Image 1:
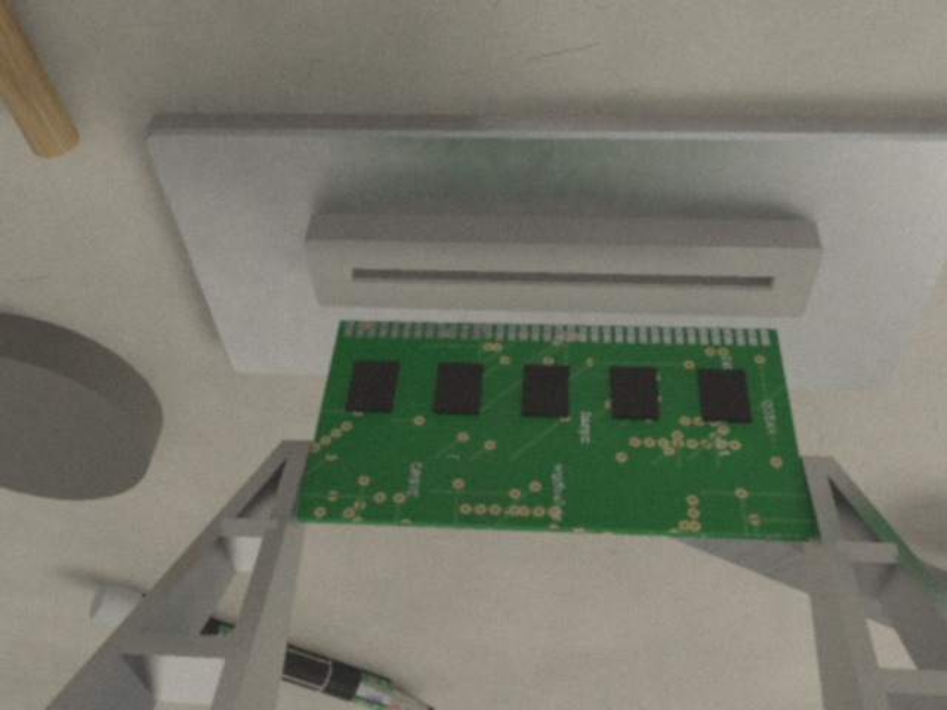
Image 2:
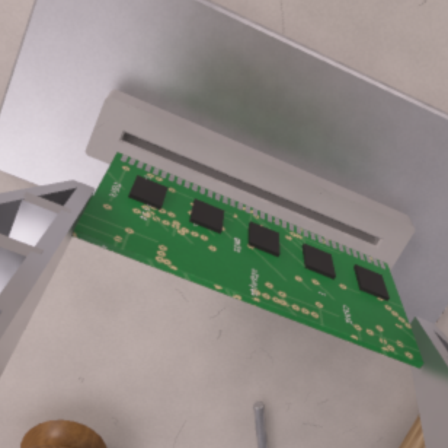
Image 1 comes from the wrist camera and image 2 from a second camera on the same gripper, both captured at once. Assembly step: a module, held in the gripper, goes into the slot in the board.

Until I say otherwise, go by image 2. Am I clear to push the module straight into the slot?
Yes. It's lined up and straight, so guide it straight in.
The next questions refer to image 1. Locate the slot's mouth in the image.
(556, 279)
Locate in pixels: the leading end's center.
(554, 326)
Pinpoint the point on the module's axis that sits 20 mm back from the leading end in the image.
(551, 420)
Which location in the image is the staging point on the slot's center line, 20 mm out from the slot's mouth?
(553, 365)
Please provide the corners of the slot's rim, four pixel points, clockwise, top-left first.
(354, 270), (767, 279), (764, 288), (355, 280)
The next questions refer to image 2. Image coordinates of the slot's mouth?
(256, 192)
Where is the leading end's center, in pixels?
(257, 212)
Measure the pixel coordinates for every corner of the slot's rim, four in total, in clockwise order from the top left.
(127, 134), (377, 238), (373, 245), (124, 142)
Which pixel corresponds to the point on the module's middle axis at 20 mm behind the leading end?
(257, 252)
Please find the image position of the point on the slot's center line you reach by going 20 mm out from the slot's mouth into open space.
(256, 227)
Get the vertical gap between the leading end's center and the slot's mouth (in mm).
12
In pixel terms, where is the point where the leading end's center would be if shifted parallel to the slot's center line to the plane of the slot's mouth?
(256, 192)
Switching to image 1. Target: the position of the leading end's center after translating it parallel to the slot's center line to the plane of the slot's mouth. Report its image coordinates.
(555, 279)
